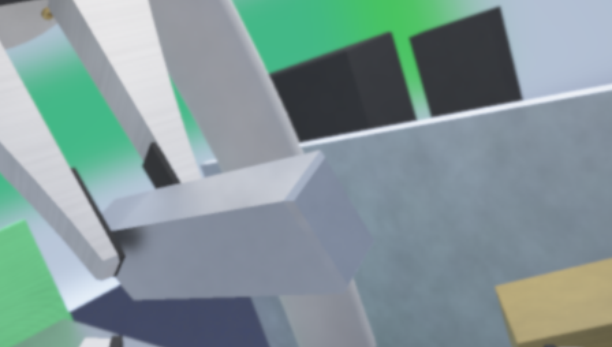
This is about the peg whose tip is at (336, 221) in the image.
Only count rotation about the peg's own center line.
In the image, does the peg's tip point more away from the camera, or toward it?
Toward
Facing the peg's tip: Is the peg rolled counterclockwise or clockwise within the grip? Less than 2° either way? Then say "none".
Counterclockwise
